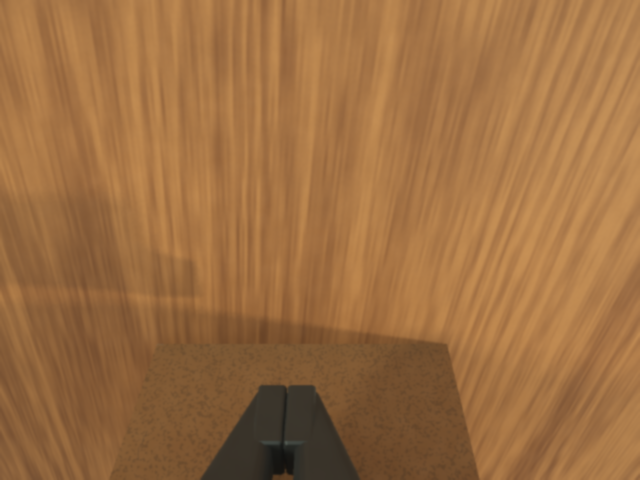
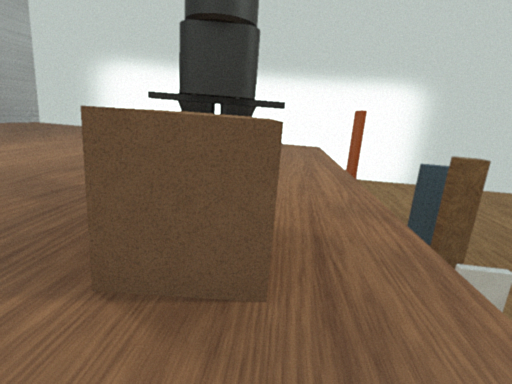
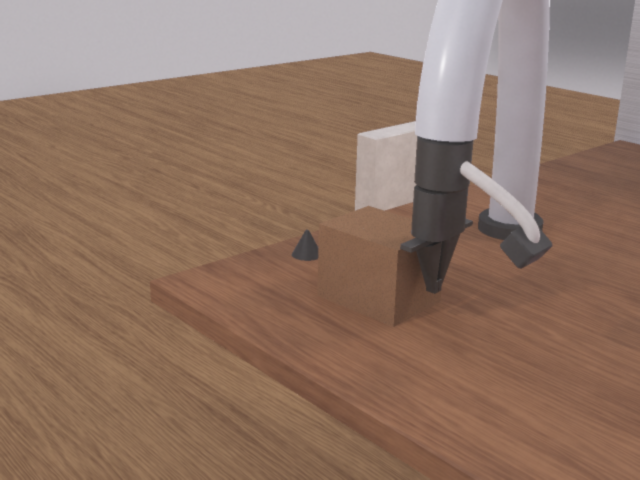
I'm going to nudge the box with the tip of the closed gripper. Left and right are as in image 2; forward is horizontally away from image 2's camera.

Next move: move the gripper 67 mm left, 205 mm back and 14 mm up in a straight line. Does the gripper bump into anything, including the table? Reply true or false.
true
